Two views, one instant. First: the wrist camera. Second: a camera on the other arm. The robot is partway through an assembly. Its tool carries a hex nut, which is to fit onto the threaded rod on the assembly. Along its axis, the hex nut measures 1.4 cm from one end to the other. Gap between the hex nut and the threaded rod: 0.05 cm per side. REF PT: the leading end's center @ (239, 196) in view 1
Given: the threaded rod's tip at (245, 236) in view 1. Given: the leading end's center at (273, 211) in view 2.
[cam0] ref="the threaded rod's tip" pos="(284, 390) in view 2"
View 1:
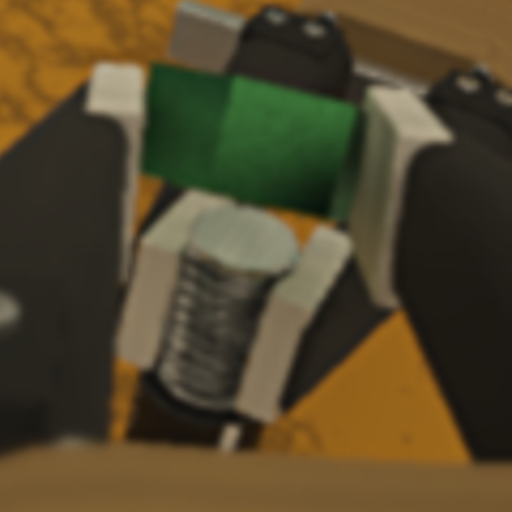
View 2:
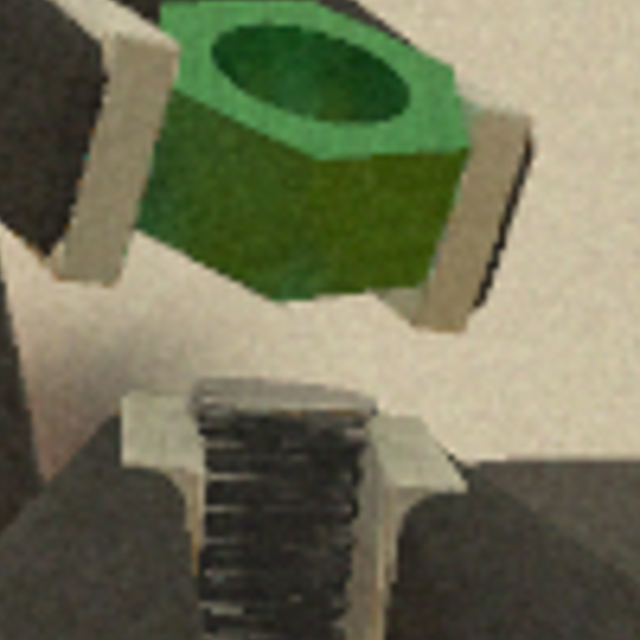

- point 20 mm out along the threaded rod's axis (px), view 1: (276, 111)
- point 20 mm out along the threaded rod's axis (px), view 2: (305, 139)

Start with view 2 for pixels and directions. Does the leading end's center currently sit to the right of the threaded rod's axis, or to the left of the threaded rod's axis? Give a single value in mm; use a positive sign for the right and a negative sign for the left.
-2

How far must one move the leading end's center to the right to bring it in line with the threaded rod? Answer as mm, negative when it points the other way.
2
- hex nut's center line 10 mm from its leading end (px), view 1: (259, 117)

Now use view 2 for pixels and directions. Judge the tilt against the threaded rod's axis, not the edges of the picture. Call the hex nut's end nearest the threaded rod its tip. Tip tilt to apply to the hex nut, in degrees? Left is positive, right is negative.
-10°

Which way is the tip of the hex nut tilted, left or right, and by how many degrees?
Left, 10 degrees
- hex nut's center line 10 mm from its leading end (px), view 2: (301, 110)
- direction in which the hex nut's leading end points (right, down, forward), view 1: [-0.23, 0.97, -0.01]

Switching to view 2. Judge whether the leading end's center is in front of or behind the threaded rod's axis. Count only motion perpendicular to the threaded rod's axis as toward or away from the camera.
behind

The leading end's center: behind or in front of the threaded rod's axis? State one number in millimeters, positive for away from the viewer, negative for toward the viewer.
12

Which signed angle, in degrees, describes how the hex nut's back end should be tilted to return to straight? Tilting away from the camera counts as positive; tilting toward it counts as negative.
+28°

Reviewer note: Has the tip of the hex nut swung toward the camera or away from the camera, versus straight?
The tip has swung 28° away from the camera.
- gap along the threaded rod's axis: 14 mm
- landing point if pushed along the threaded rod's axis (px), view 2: (259, 372)
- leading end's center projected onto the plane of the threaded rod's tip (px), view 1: (218, 284)

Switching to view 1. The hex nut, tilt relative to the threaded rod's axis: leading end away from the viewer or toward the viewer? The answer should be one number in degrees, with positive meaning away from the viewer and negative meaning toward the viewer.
-30

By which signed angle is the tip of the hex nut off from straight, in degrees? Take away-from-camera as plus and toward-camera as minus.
-30°
